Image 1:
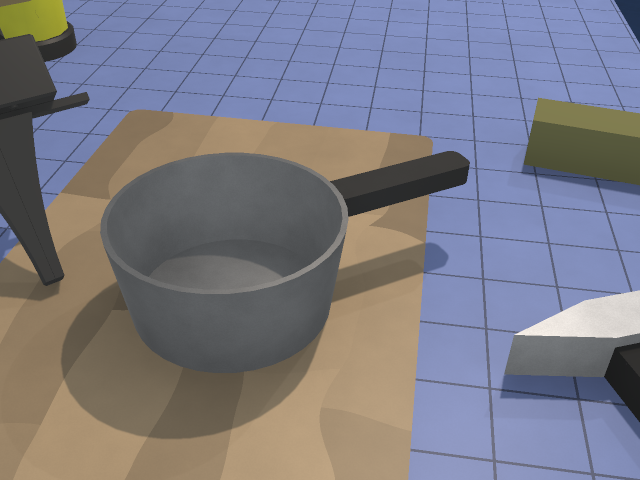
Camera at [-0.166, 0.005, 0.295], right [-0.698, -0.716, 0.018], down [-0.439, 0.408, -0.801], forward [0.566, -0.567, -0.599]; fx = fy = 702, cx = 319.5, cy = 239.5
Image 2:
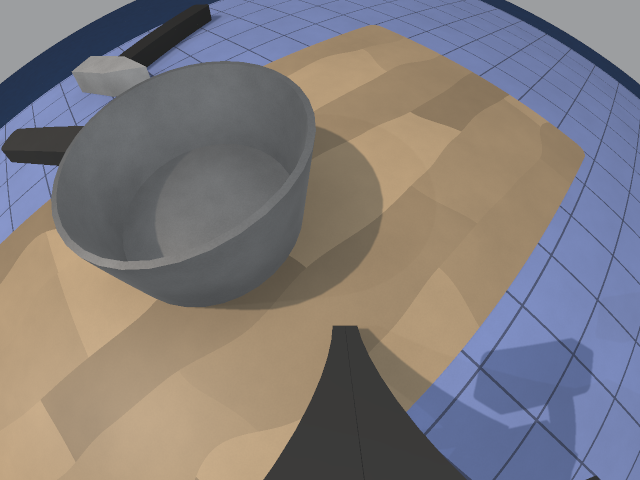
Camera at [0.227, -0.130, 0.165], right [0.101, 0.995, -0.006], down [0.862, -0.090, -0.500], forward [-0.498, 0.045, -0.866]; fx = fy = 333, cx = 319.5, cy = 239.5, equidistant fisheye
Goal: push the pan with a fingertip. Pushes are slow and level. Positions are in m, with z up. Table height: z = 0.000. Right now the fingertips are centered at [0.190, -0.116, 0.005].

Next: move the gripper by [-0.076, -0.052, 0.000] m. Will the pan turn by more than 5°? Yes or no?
Yes
